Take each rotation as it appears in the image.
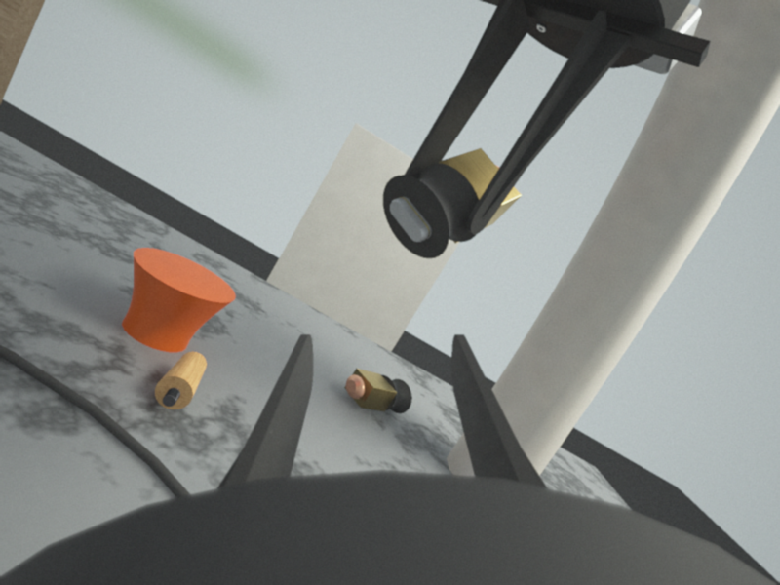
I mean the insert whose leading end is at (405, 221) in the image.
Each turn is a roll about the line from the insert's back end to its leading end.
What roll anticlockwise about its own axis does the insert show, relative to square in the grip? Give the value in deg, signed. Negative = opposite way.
-23.4
